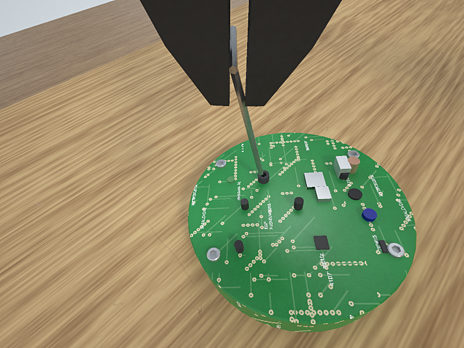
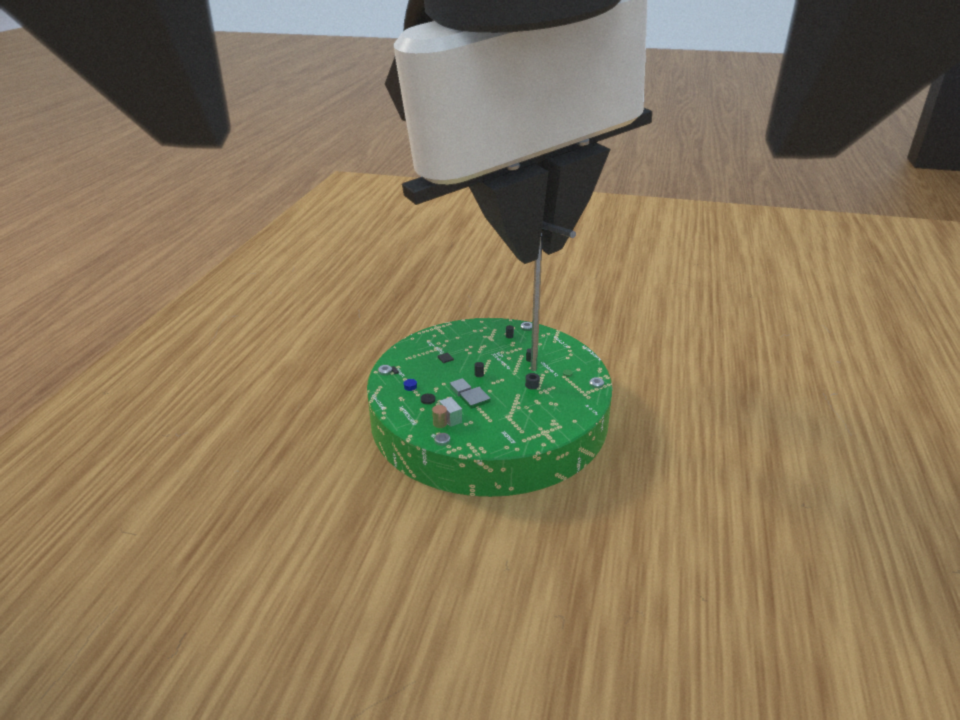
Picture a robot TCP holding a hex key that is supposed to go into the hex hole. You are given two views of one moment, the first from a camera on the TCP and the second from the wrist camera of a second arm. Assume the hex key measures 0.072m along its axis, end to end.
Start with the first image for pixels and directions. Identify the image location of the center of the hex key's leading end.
(260, 173)
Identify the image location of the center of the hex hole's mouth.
(263, 174)
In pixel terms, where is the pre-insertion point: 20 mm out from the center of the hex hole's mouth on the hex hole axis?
(262, 150)
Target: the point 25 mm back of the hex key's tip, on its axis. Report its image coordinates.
(254, 147)
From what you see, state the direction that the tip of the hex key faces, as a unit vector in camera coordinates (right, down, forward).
[0.24, 0.51, 0.82]
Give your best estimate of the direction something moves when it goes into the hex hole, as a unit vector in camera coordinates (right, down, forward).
[0.12, 0.66, 0.74]
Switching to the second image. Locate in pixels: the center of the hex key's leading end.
(533, 370)
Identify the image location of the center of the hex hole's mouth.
(532, 377)
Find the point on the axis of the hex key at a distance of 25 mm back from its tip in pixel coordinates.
(535, 321)
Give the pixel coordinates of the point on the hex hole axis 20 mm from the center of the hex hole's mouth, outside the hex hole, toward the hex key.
(534, 341)
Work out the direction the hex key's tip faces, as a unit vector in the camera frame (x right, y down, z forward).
[-0.01, 0.93, 0.38]
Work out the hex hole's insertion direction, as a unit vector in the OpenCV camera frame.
[0.01, 0.83, 0.55]
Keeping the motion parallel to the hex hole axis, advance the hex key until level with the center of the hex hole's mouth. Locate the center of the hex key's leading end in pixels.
(533, 374)
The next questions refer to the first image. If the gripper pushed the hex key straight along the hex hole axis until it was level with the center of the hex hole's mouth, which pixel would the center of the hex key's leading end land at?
(261, 176)
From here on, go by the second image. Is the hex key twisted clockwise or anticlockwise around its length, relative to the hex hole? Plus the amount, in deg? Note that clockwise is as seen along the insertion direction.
Unclear from this view: probably between 8.0 degrees clockwise and 43.0 degrees anticlockwise. A closer look or another angle would help.
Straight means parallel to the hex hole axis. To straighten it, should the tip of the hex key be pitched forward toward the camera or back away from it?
The tip should be pitched back away from the camera.
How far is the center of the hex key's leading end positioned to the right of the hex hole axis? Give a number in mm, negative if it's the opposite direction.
0
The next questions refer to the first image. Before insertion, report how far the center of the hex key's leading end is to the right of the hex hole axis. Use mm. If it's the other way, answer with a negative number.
-1
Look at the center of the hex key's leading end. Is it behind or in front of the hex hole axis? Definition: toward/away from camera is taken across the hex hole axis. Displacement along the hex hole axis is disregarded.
In front
